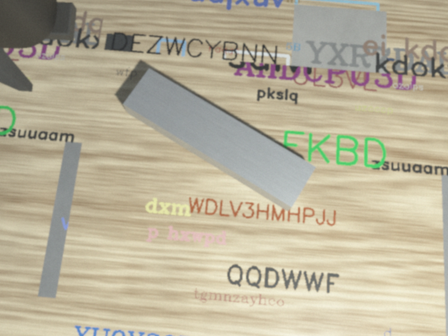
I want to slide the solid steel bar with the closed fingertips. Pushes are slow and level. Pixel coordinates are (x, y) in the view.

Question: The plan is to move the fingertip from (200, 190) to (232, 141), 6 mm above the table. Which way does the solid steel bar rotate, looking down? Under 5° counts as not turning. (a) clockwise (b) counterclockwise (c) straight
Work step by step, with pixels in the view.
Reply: In the view, it goes mostly up.
The center of mass is at (217, 139).
The push's line passes right of the center of mass.
Pushing up, right of the center of mass, turns it counterclockwise.
Answer: b
